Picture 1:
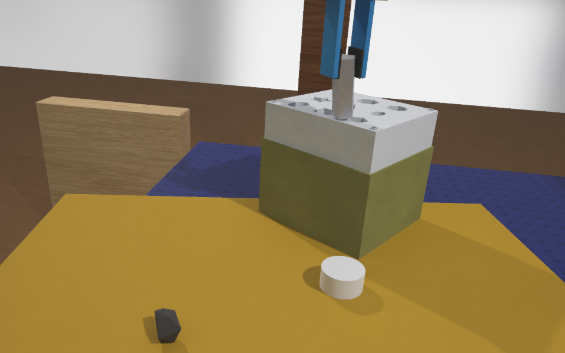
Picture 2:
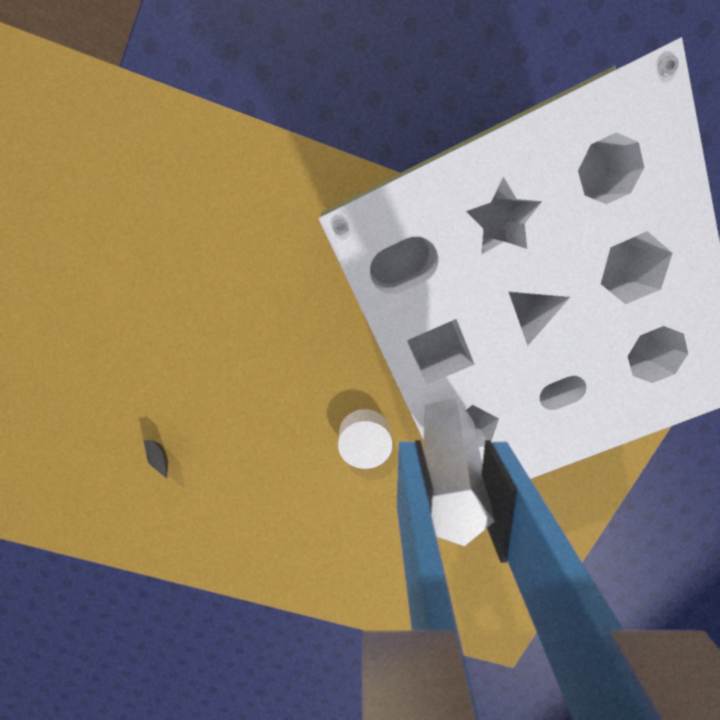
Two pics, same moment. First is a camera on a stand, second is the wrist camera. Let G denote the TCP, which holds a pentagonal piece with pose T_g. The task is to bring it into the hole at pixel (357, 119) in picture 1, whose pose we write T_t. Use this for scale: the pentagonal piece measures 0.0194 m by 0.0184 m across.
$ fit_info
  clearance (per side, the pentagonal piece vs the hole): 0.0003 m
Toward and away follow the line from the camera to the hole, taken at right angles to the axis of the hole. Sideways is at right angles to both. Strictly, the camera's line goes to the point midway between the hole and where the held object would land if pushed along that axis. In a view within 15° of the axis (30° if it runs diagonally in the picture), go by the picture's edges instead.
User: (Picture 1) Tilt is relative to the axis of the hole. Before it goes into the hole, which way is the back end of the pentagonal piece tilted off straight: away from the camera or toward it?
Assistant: The back end is tilted 6.8° toward the camera.

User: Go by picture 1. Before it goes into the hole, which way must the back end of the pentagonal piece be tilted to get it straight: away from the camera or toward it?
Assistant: The back end must be tilted 6.8° away from the camera.

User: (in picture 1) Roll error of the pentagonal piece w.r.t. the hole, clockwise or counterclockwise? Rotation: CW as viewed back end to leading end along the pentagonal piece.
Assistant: clockwise

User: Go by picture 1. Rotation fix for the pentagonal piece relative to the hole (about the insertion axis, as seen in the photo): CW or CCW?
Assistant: CCW
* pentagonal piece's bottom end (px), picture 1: [343, 115]
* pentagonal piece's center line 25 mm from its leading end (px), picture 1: [343, 88]
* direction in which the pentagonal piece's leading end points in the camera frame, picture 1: [0.04, 0.88, 0.48]
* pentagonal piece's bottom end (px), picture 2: [446, 419]
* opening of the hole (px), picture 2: [473, 428]
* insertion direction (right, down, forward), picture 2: [0.00, -0.34, 0.94]
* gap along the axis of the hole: 0.29 cm
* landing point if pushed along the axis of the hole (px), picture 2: [444, 416]
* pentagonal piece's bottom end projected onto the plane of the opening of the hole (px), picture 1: [343, 118]
